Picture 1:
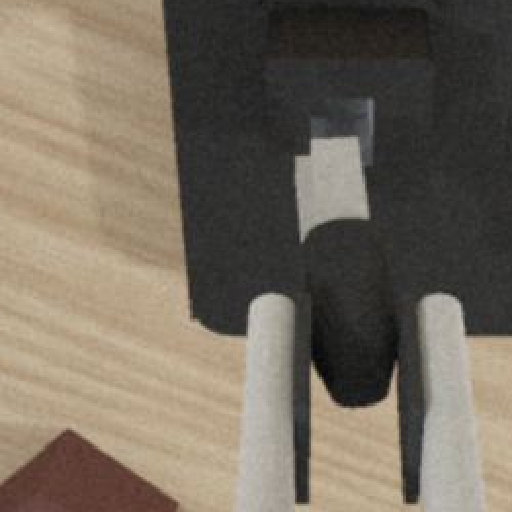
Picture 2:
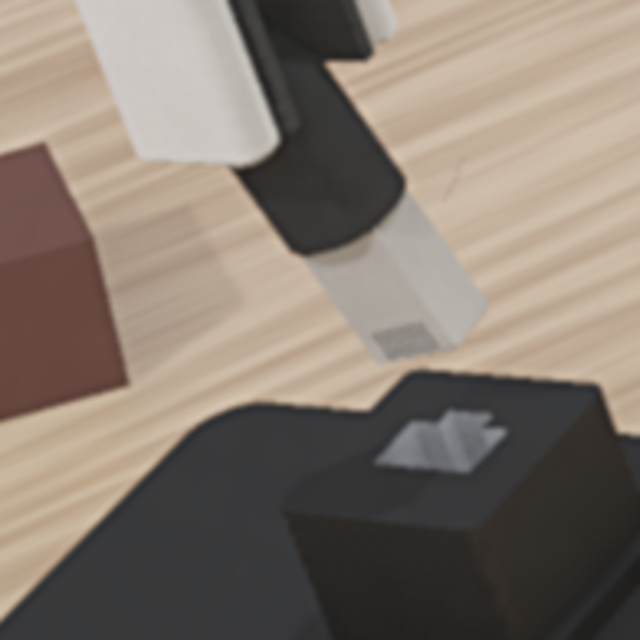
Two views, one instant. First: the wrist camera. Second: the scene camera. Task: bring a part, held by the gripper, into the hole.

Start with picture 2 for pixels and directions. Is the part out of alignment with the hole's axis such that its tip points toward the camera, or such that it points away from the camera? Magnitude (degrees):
Toward, 7°
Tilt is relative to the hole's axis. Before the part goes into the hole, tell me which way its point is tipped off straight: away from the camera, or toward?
Toward
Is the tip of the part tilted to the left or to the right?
The tip is tilted to the right.
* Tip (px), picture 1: (333, 164)
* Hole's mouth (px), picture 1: (348, 133)
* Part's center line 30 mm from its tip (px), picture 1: (354, 340)
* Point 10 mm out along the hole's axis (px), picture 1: (349, 170)
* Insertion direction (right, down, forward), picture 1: [0.00, -0.62, 0.78]
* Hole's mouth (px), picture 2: (440, 446)
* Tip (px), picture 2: (435, 337)
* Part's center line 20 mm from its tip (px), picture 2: (323, 180)
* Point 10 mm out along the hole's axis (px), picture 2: (409, 363)
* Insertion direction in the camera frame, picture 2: [0.32, 0.86, 0.40]
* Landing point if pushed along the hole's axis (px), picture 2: (471, 434)
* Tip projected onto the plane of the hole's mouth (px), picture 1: (333, 120)
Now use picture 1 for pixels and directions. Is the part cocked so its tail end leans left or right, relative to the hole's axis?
Right
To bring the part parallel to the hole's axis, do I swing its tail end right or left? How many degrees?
Left, 5°
